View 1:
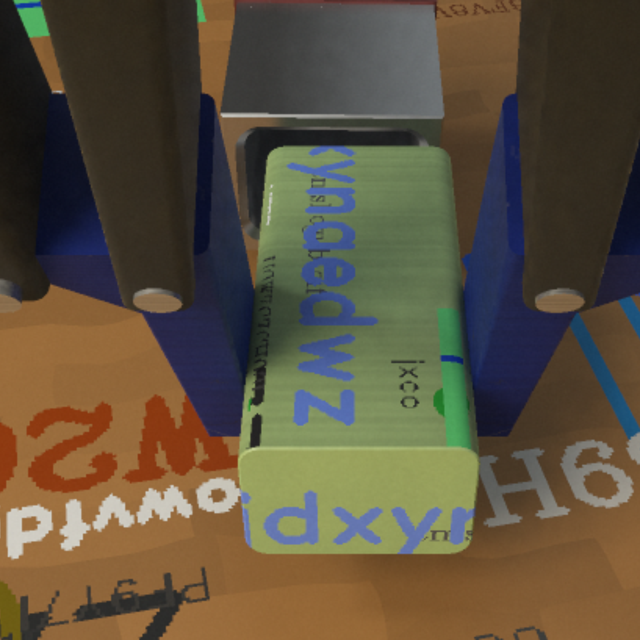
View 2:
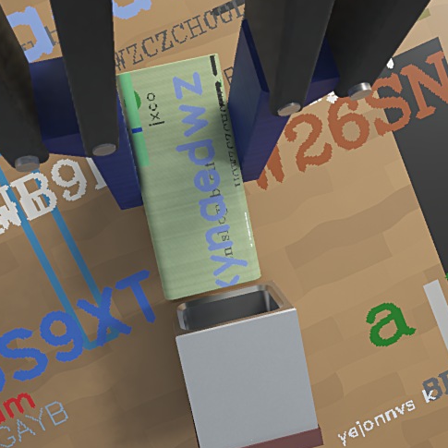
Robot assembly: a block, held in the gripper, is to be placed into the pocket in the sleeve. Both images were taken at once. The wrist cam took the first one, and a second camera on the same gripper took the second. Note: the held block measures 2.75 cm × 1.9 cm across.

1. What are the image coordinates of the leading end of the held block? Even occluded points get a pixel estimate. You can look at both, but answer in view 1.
(358, 199)
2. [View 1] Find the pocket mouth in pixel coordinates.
(332, 187)
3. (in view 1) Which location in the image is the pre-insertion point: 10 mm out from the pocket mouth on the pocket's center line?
(331, 223)
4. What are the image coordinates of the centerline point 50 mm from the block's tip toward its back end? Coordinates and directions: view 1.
(358, 431)
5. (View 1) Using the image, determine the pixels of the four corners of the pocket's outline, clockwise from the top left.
(242, 133), (421, 135), (416, 237), (249, 235)
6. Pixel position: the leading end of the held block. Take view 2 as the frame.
(209, 279)
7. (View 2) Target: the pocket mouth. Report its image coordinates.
(228, 305)
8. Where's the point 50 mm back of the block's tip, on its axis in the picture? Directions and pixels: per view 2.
(173, 109)
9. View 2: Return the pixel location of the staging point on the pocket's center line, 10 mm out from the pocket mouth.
(221, 274)
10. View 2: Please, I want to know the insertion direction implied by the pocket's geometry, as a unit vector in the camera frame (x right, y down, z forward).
[0.20, 0.96, 0.17]
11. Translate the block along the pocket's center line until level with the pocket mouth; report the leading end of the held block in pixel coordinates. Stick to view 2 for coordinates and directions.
(217, 316)
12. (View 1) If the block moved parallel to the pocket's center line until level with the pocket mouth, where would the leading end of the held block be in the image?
(358, 157)
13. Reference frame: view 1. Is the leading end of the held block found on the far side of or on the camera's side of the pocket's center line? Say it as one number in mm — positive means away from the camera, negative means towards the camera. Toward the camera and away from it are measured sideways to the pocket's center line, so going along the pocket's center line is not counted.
-5.7
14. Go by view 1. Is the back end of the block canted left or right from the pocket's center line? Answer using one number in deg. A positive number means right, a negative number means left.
0
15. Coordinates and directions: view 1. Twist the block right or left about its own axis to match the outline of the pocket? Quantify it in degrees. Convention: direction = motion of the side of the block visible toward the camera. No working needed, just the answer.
Right, 1°
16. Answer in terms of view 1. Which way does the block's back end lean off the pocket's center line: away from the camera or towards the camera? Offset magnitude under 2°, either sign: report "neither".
neither
